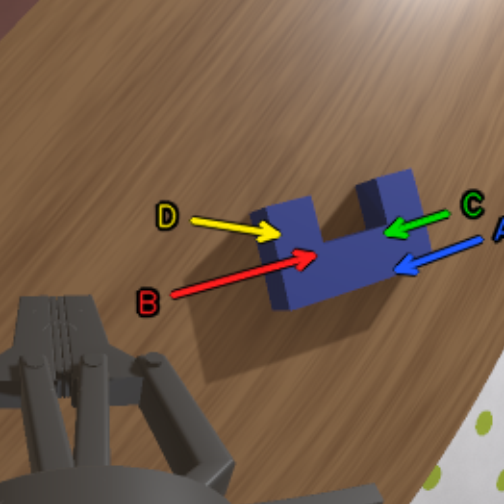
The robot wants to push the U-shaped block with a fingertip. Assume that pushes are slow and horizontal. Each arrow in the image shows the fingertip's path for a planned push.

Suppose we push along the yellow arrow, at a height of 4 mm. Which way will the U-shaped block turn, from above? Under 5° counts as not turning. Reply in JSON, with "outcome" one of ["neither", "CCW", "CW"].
{"outcome": "neither"}
